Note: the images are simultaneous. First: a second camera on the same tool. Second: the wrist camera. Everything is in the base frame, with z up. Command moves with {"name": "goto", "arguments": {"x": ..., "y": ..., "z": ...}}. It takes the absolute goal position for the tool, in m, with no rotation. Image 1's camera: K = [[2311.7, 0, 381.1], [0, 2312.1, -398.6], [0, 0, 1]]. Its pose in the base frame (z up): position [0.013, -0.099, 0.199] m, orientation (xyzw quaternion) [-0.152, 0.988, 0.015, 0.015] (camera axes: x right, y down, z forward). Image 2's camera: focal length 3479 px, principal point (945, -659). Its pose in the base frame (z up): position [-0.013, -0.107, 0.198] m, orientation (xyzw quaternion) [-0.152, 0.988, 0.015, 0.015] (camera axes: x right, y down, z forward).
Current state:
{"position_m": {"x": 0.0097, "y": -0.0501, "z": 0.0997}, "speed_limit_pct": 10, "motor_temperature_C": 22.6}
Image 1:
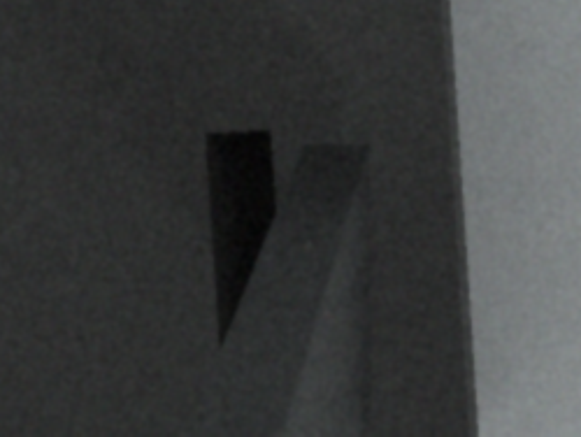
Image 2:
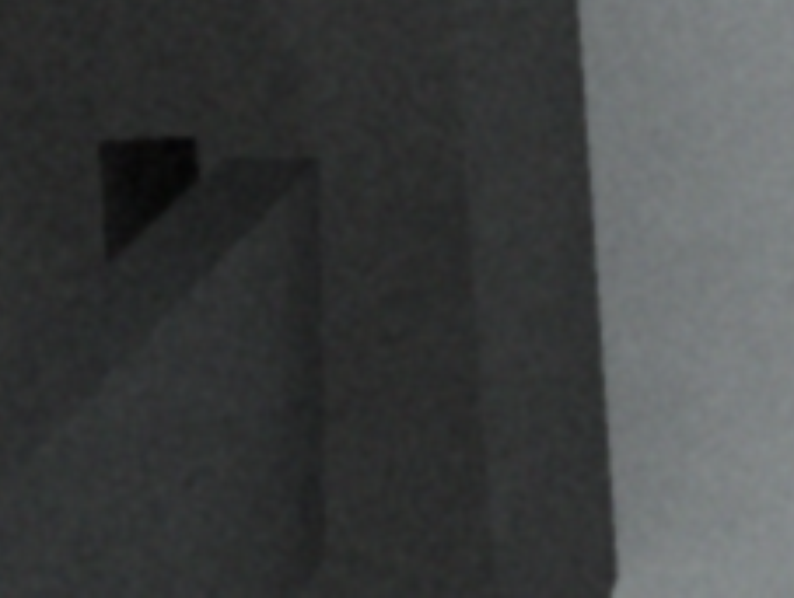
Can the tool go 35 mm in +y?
{"name": "goto", "arguments": {"x": 0.0097, "y": -0.0151, "z": 0.0997}}
